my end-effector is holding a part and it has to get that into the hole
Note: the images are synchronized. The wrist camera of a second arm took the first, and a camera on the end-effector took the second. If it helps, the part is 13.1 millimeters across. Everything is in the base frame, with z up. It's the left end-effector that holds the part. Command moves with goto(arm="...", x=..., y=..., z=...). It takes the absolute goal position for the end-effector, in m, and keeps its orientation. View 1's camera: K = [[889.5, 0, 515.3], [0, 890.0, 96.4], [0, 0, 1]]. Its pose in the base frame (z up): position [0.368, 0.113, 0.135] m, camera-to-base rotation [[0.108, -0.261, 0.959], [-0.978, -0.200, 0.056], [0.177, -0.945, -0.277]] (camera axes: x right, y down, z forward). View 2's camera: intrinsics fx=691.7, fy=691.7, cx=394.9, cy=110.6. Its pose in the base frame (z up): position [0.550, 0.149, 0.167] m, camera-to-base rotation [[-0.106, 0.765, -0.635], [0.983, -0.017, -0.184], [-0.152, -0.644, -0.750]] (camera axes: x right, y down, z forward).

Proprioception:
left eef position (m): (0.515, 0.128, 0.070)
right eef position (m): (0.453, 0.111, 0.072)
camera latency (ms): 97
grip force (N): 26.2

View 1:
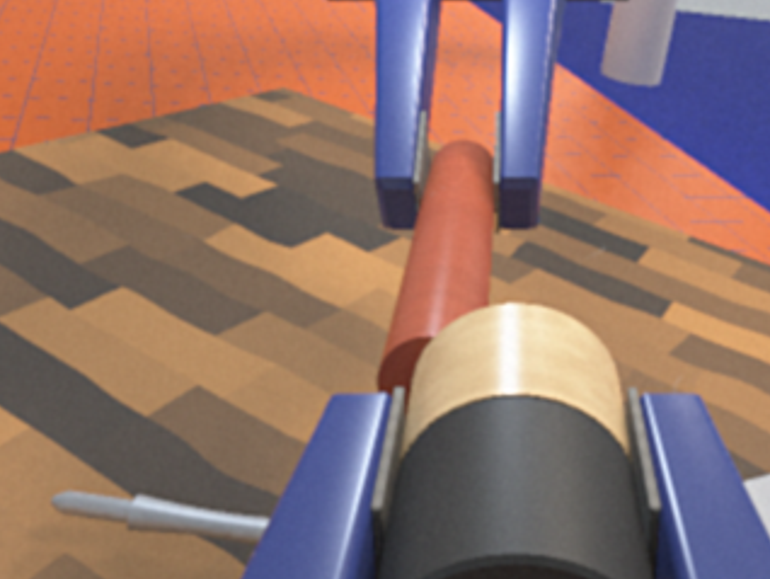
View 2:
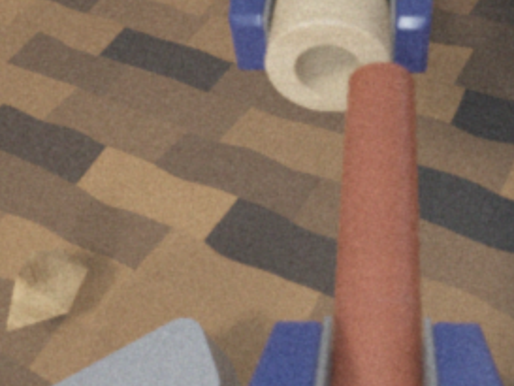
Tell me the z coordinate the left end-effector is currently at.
0.070
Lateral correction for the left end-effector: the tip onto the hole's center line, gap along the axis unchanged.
goto(arm="left", x=0.516, y=0.118, z=0.073)
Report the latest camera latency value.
97 ms
